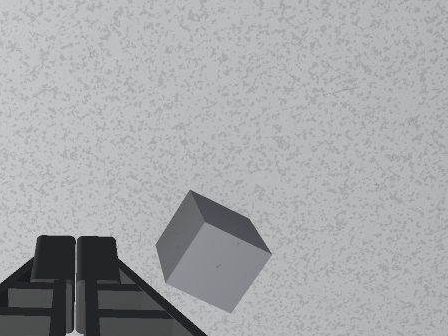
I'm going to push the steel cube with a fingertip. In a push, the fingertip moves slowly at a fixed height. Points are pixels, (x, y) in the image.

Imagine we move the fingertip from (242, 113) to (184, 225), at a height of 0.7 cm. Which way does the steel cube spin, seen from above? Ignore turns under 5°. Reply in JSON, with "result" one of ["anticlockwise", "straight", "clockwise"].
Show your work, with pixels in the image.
In the image, it goes mostly down.
The center of mass is at (209, 249). Projected to the push's height, it's at (206, 243).
The push's line passes left of the center of mass.
Pushing down, left of the center of mass, turns it counterclockwise.
Answer: {"result": "anticlockwise"}
